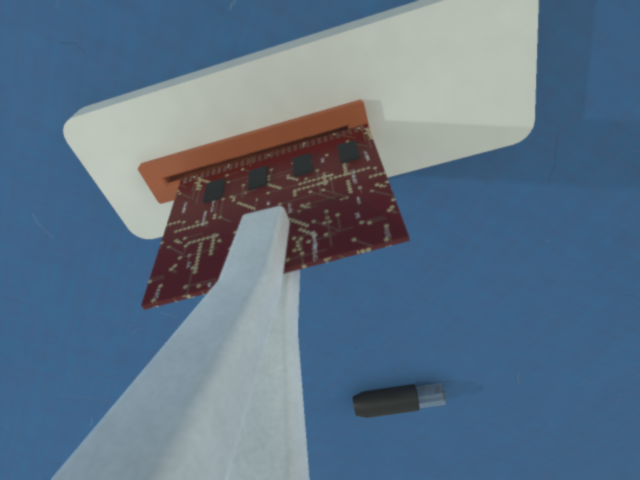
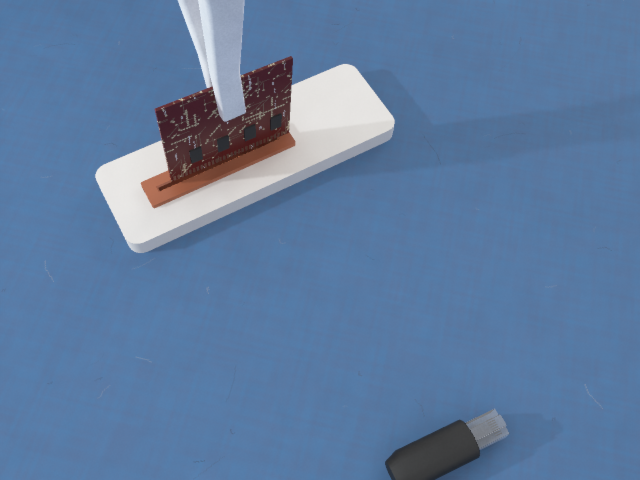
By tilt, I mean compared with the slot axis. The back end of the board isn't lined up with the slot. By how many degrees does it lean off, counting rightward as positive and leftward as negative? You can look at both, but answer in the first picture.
+3°
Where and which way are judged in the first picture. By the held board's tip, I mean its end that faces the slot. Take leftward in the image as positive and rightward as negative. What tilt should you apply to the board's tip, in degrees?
-3°
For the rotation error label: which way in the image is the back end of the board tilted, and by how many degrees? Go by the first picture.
Right, 3°
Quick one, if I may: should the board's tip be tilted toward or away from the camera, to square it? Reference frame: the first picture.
Away
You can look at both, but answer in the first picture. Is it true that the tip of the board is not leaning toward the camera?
No
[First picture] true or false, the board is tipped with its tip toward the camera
true
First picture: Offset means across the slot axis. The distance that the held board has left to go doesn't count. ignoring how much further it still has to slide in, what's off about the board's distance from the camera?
it's too close
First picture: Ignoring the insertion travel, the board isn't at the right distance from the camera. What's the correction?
Move it farther from the camera.
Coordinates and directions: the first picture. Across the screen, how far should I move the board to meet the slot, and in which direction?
5.7 mm to the left
